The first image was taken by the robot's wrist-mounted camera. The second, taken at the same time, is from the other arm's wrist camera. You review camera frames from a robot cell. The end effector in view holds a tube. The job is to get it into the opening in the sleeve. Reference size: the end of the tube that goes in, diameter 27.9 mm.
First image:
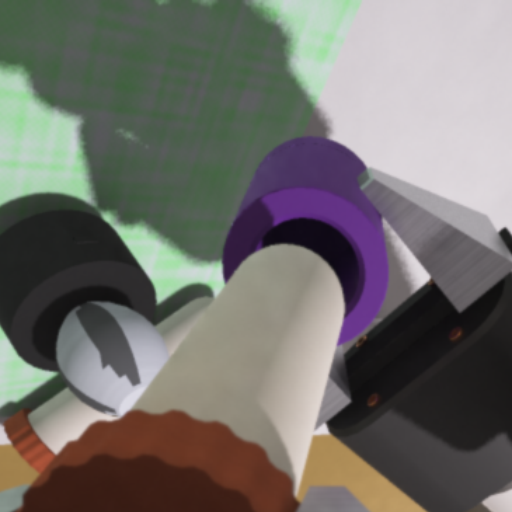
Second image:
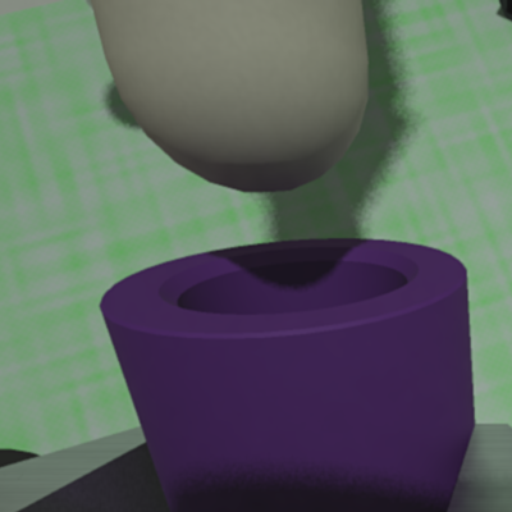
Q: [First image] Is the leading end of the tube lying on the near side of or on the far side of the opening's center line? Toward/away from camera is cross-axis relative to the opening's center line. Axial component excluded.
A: Far side

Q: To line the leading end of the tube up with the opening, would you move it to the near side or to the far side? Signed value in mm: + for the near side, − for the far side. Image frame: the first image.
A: 1

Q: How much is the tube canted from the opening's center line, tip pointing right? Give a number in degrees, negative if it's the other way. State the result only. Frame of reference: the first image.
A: 5

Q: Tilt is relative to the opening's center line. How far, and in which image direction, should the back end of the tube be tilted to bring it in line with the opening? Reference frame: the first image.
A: 5° to the right

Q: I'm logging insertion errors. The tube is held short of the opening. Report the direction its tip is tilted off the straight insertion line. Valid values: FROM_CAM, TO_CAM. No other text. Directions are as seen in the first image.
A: FROM_CAM

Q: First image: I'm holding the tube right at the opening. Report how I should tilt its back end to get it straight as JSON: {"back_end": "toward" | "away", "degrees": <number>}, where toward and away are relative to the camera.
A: {"back_end": "away", "degrees": 2}
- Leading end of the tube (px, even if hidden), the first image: (294, 288)
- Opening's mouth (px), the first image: (306, 274)
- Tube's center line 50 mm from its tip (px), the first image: (258, 363)
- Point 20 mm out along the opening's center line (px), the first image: (302, 302)
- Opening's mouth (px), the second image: (294, 275)
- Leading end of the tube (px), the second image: (267, 191)
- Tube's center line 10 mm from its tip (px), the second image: (251, 99)
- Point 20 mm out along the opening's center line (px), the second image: (261, 98)
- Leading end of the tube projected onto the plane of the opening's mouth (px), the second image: (283, 272)
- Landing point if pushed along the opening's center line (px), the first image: (297, 275)
